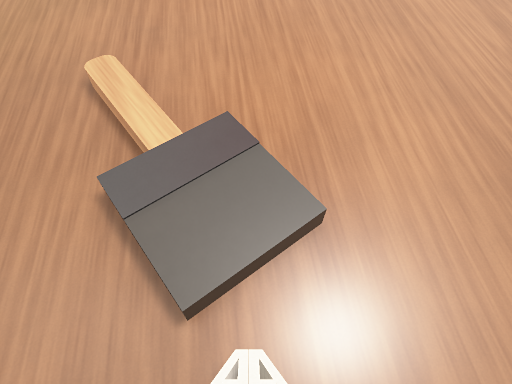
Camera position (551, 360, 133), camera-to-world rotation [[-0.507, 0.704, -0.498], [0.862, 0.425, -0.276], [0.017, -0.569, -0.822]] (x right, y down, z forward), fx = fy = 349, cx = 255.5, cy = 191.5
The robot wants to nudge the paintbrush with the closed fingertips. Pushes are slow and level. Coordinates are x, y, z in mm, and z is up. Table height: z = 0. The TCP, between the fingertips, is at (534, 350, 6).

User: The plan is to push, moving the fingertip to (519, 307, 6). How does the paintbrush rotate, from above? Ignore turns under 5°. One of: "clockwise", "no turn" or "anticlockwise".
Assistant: clockwise

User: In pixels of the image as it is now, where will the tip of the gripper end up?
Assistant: (175, 263)
